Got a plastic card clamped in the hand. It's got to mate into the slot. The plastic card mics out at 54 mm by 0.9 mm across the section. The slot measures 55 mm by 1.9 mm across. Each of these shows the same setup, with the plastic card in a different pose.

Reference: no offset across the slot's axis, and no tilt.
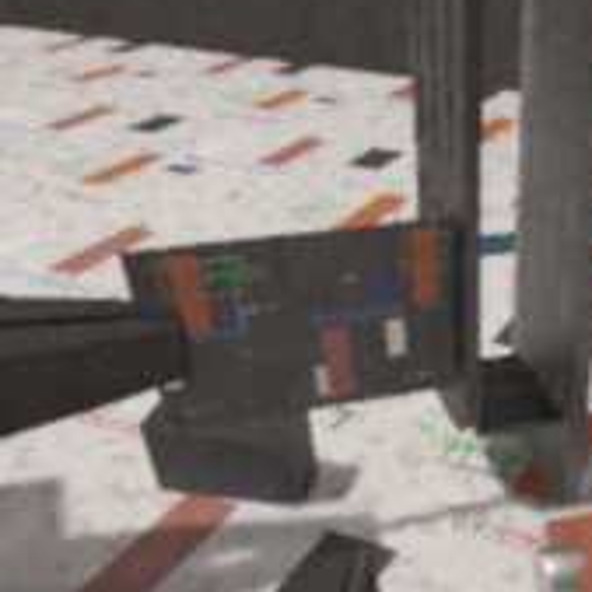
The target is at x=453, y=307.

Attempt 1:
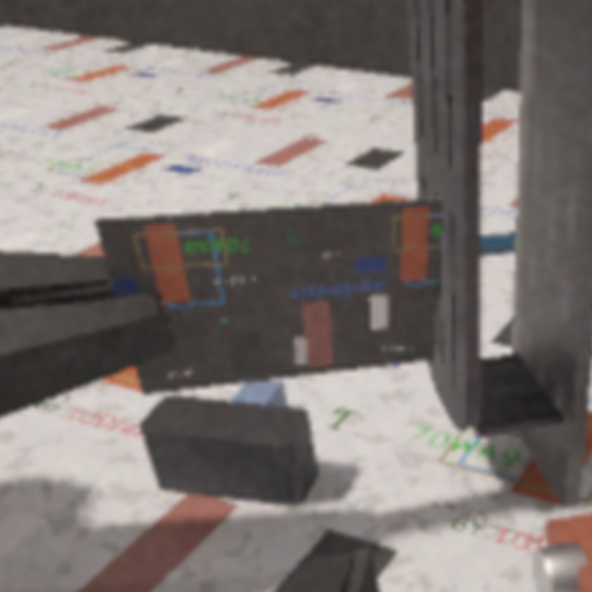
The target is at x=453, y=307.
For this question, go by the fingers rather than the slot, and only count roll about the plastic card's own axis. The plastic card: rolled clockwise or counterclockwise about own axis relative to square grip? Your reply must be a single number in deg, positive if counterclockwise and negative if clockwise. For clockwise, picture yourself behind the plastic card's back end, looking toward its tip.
11
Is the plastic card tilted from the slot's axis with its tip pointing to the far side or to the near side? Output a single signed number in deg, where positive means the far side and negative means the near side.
1
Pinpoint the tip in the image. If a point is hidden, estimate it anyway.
x=438, y=285
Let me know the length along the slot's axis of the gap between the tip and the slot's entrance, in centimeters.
0.40 cm

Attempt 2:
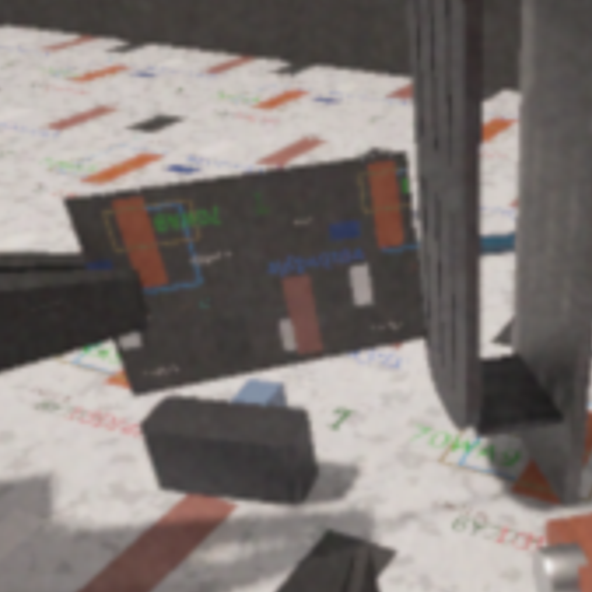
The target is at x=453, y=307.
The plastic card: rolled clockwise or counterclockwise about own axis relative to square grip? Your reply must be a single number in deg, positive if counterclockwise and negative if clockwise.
0
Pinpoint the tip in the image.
x=418, y=250
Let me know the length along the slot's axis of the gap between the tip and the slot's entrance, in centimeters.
0.84 cm

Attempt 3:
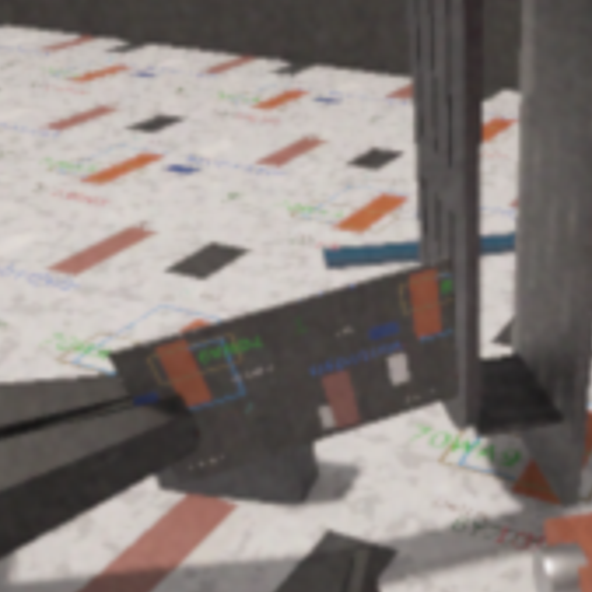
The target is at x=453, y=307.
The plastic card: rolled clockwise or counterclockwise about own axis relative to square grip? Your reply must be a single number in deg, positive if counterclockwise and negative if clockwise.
0
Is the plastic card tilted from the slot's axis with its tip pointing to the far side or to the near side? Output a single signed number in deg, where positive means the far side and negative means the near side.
-2
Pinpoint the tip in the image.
x=454, y=333
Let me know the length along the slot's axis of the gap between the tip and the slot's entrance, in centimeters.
0.41 cm

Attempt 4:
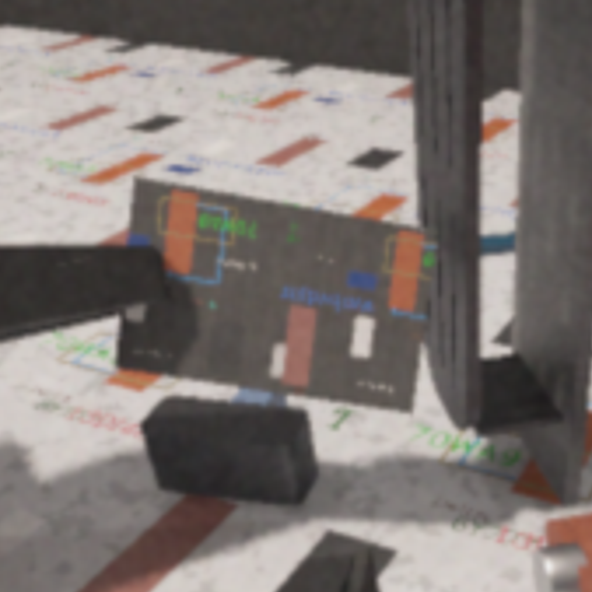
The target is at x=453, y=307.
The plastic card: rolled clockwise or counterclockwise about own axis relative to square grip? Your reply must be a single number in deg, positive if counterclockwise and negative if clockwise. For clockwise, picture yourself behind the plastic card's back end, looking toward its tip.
2
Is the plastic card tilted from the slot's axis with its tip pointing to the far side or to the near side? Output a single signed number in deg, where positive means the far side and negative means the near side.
-13
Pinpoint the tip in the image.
x=425, y=323
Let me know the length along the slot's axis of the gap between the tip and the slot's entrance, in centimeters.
0.86 cm
